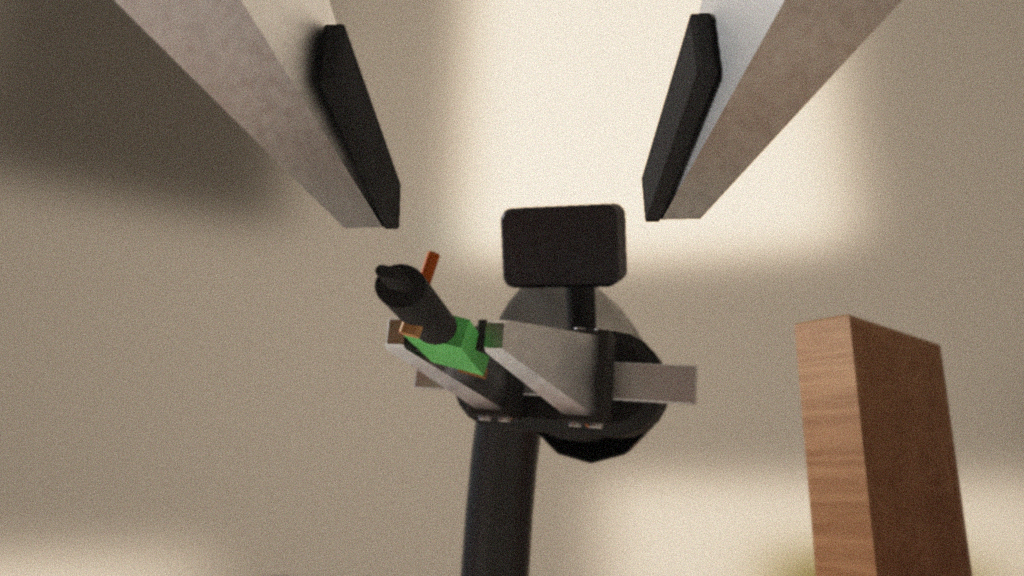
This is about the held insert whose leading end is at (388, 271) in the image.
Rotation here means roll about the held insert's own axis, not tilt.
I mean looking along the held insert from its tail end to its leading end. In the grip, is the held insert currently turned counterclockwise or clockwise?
Counterclockwise
